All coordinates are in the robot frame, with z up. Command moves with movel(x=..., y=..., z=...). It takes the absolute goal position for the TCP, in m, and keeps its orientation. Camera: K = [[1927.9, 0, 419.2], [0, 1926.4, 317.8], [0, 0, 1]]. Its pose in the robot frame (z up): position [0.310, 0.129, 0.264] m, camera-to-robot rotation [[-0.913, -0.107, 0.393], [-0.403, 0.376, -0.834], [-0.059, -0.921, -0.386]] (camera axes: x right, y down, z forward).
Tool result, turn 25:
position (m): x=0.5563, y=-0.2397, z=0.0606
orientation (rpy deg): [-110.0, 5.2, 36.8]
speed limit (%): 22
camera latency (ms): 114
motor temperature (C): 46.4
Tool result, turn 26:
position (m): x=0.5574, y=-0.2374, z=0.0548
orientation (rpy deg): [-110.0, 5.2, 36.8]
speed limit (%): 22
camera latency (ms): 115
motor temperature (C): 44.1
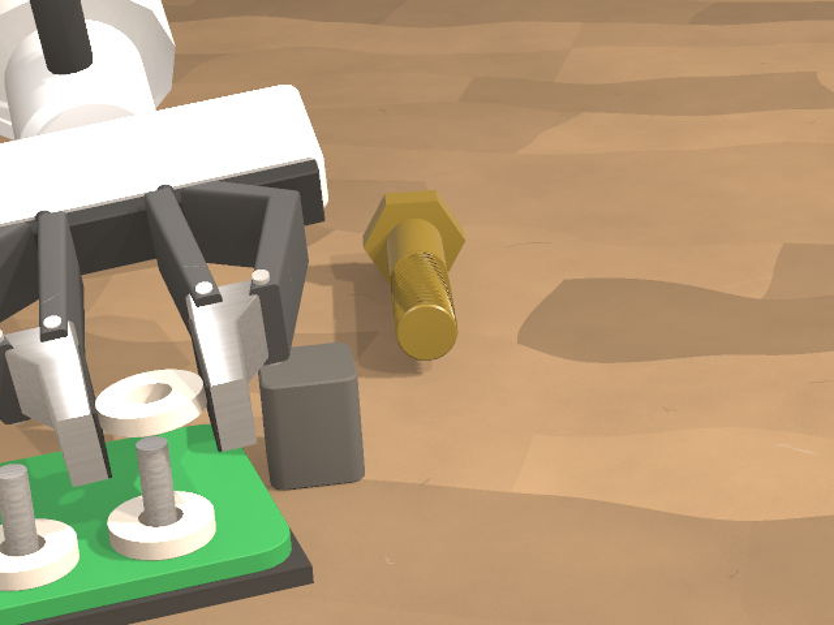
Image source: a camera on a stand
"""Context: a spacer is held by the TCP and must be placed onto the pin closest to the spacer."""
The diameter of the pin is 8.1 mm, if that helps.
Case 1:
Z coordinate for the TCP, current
0.0548 m
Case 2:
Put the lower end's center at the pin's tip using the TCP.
movel(x=0.5586, y=-0.2366, z=0.0463)
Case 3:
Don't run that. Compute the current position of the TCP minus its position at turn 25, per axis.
x=0.0011, y=0.0023, z=-0.0058
